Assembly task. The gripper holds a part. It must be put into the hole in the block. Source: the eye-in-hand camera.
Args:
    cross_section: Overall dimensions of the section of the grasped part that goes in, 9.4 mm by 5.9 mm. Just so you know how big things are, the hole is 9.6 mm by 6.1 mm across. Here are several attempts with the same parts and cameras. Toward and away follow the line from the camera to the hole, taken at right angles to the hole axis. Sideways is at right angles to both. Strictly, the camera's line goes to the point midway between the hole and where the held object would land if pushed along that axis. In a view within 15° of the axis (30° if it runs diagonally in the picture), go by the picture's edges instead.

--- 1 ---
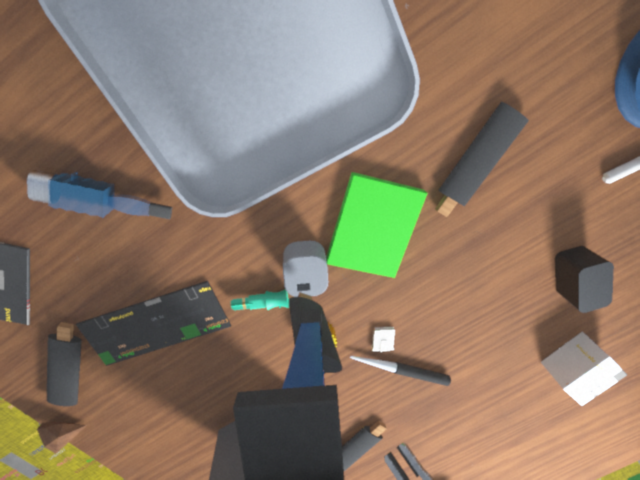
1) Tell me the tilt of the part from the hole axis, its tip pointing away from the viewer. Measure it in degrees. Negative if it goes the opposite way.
10
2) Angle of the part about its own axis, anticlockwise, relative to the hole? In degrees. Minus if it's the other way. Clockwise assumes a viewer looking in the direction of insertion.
-26
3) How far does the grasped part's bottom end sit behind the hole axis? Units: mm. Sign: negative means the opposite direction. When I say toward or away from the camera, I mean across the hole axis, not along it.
1.8
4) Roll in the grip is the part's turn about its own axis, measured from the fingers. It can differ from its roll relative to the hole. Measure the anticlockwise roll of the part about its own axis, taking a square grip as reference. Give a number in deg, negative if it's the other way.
-26
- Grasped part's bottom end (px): x=304, y=297
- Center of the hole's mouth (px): x=303, y=287

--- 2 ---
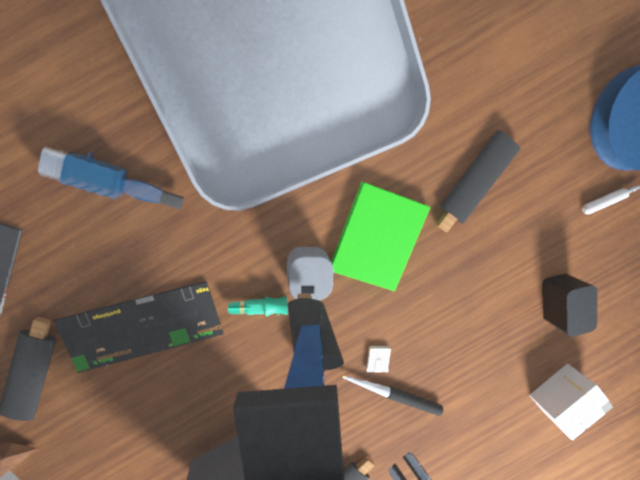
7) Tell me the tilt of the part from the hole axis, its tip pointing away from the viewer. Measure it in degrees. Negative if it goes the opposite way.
0
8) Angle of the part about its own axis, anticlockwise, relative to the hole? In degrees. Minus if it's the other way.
-3
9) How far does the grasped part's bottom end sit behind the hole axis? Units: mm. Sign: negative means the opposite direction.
2.0
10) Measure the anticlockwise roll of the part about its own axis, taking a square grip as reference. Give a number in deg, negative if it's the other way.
-10
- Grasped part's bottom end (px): x=304, y=297
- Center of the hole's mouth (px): x=307, y=289

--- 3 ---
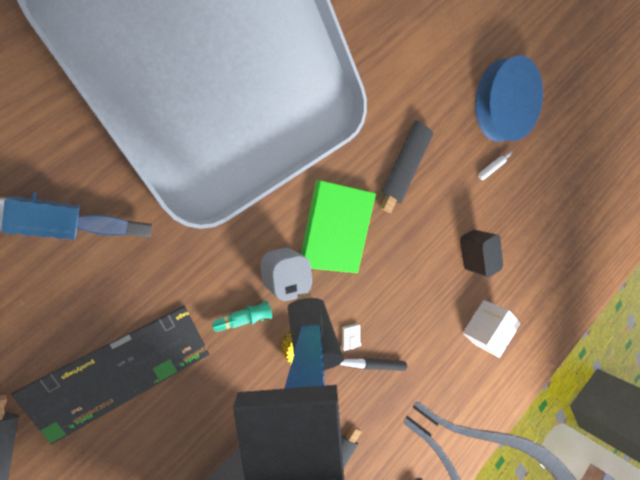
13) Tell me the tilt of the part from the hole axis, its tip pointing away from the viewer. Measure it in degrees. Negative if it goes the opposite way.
15
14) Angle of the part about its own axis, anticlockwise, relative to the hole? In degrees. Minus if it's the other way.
0
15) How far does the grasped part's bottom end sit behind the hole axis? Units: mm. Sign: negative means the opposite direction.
-1.7
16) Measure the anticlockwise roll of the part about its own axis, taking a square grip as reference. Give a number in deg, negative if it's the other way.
0
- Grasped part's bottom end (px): x=304, y=297
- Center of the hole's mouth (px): x=291, y=289

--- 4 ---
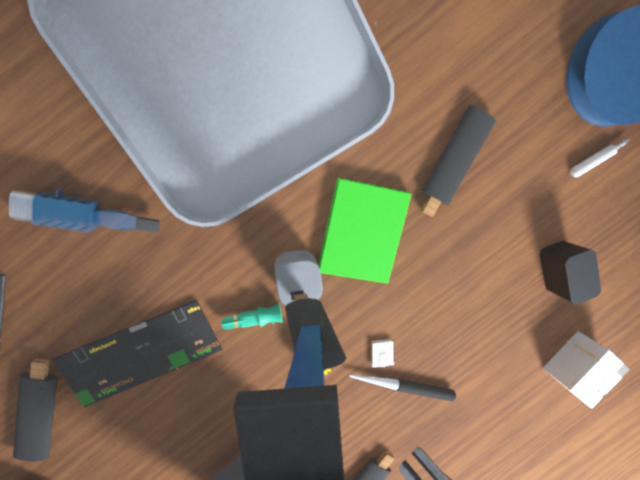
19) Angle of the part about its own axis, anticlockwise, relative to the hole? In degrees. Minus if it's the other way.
-2
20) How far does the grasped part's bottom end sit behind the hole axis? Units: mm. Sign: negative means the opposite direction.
1.4
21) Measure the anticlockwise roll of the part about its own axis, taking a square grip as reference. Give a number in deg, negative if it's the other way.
0
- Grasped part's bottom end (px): x=300, y=297
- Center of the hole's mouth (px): x=297, y=295

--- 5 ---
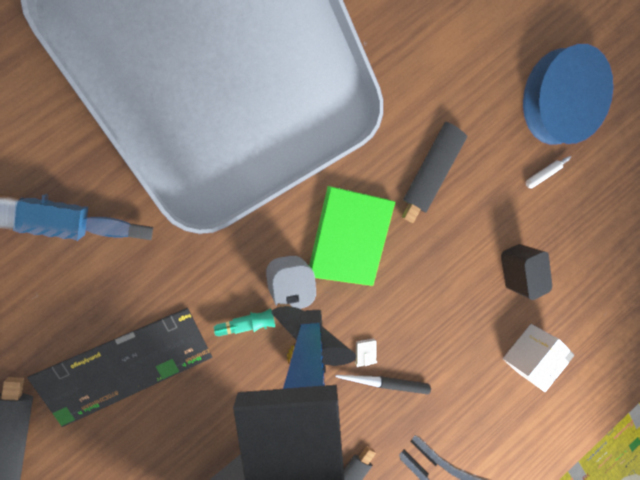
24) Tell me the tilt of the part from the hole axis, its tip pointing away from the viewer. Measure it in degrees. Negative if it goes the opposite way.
1
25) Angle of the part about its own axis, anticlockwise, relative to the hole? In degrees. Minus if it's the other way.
-19
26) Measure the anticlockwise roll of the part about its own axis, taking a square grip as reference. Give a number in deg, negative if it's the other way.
-19
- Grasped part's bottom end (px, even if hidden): x=282, y=307
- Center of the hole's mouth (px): x=292, y=299

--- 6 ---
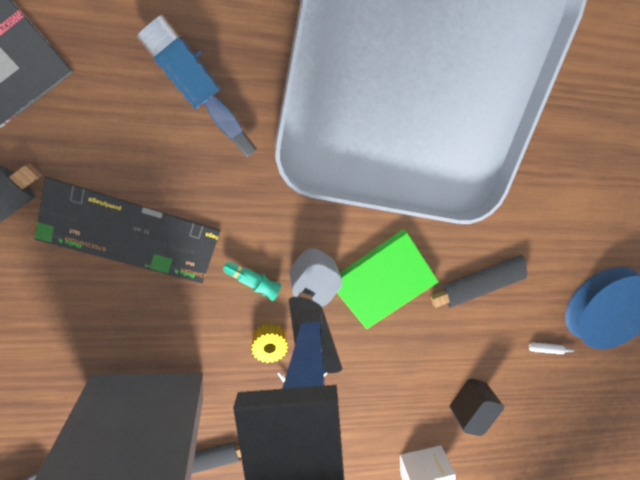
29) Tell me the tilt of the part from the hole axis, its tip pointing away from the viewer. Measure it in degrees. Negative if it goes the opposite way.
9
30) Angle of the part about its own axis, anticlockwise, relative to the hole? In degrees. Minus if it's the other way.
13
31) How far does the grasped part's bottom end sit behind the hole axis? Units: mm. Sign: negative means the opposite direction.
-3.5
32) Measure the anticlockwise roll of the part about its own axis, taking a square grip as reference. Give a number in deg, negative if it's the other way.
-27
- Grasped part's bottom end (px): x=304, y=297
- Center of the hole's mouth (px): x=308, y=293

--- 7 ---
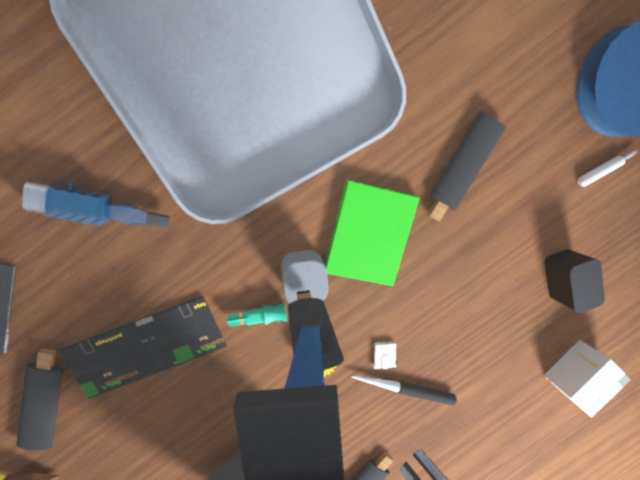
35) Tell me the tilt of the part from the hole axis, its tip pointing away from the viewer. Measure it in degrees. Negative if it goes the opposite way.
0
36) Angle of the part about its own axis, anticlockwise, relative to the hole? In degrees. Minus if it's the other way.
0
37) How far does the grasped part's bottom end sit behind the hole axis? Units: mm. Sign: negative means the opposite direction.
0.0
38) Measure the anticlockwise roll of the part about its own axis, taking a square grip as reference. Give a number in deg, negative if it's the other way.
0
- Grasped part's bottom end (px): x=304, y=297
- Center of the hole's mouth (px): x=303, y=294
